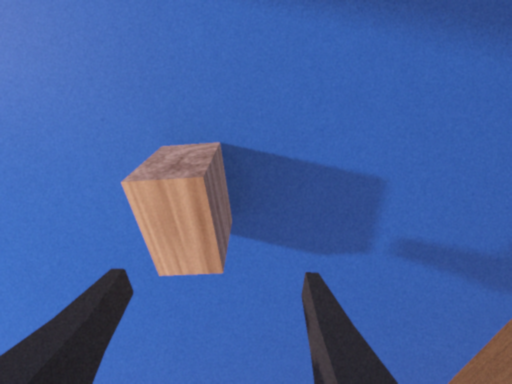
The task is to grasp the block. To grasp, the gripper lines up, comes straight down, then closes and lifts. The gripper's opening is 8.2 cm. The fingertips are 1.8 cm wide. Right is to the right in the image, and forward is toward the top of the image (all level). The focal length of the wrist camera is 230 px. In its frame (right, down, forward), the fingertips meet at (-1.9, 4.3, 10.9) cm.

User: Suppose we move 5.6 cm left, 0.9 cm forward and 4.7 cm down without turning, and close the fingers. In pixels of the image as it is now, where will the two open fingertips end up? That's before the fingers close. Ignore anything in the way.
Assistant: (73, 208) and (202, 210)

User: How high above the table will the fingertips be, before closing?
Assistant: 3.2 cm

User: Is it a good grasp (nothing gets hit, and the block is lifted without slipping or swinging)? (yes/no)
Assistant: no
